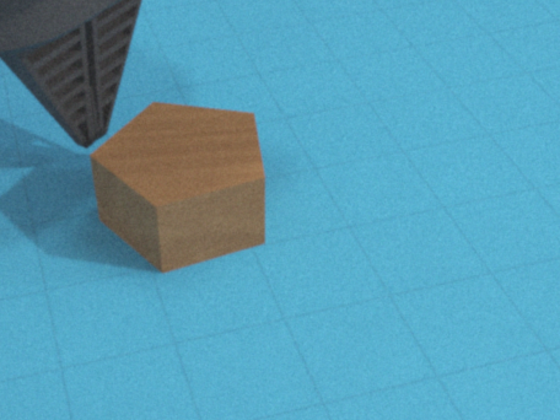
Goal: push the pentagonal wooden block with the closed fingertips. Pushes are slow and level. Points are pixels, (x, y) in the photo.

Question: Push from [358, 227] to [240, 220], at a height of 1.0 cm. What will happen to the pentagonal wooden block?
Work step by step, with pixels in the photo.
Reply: In the photo, it goes mostly left.
The center of mass is at [185, 182]. Projected to the push's height, it's at [186, 189].
The push's line passes below the center of mass.
Pushing left, below the center of mass, turns it clockwise.
Answer: It slides, and turns clockwise by about 5° (seen from above).
